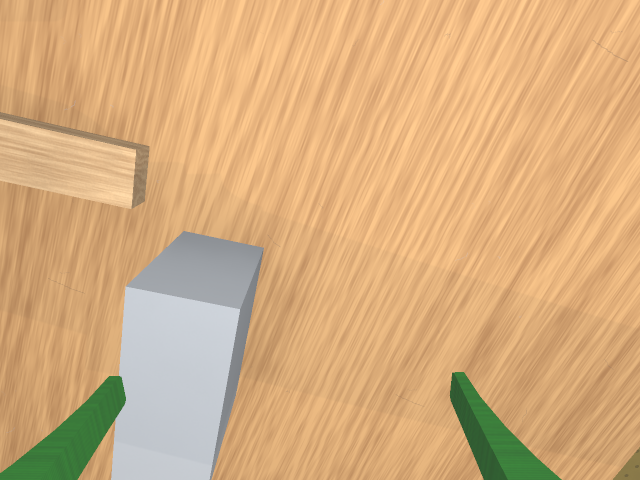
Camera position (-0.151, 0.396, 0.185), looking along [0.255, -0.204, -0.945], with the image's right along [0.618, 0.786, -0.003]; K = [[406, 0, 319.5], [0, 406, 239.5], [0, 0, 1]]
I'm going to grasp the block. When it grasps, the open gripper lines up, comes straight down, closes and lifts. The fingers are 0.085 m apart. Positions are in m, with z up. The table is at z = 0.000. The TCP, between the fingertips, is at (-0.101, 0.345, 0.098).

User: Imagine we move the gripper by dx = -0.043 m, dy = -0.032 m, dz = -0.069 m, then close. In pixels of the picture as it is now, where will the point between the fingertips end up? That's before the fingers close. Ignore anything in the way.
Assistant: (173, 246)

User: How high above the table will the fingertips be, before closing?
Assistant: 0.029 m

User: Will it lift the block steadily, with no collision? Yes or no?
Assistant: No
